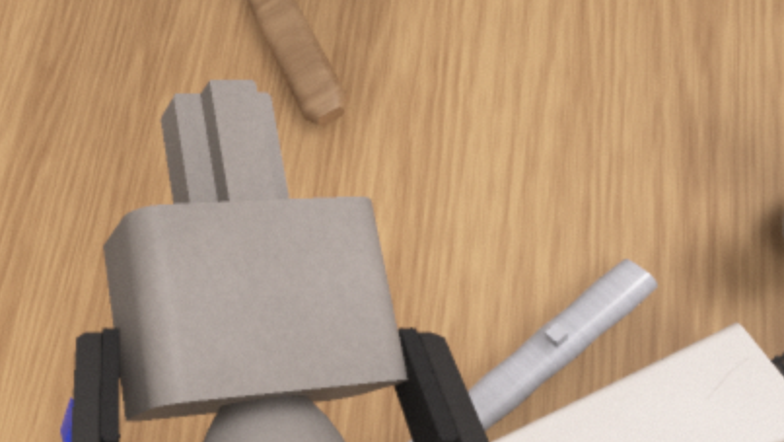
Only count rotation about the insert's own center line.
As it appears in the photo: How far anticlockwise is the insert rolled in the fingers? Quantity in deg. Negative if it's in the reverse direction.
-13

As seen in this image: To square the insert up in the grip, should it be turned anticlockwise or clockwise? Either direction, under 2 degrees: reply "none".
Anticlockwise

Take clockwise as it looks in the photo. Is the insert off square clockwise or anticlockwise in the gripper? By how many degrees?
Clockwise, 13 degrees
